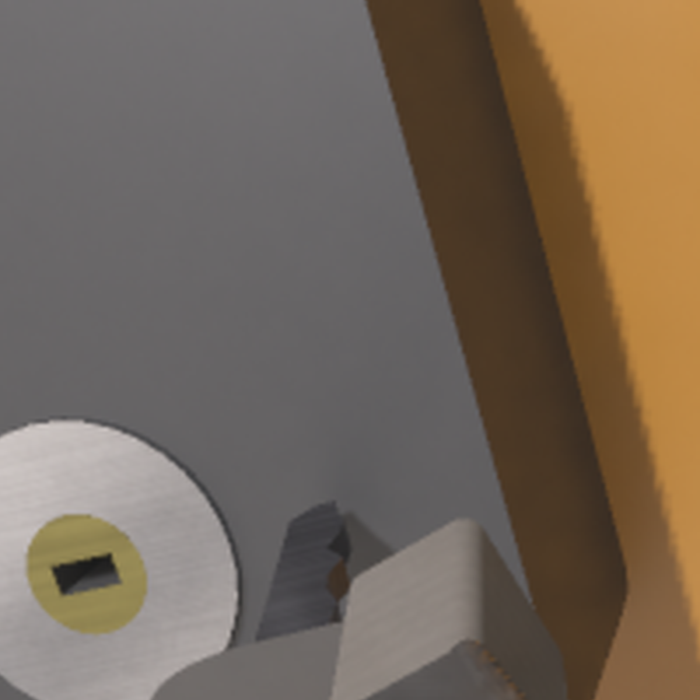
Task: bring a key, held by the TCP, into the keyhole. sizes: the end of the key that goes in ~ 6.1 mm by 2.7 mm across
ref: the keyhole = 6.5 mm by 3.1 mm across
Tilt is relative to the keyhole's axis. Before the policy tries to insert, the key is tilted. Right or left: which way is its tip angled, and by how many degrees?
Left, 11 degrees
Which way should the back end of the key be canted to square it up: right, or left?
It should be canted left.
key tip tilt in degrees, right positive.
-11
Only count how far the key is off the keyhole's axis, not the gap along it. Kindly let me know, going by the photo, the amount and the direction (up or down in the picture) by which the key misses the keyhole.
Up, 7.8 mm
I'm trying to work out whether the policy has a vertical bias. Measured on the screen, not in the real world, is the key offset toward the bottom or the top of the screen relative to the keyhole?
Top
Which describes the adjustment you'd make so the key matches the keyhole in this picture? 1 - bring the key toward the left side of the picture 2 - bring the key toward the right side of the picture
1
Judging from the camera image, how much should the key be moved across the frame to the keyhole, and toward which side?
24.3 mm toward the left
